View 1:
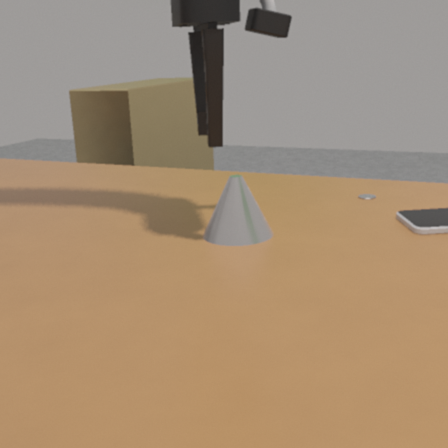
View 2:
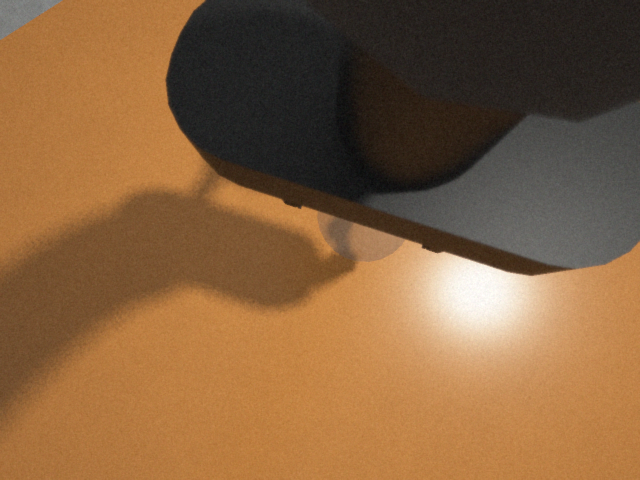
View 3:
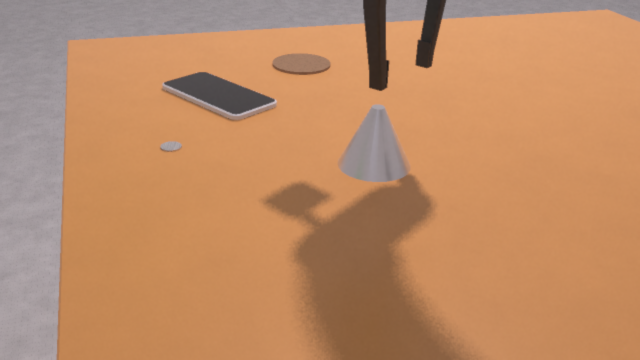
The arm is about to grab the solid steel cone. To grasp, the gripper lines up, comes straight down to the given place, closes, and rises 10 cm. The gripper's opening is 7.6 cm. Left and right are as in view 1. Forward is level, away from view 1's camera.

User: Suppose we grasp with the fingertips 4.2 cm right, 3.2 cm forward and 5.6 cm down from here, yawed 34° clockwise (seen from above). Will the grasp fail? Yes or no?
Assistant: Yes
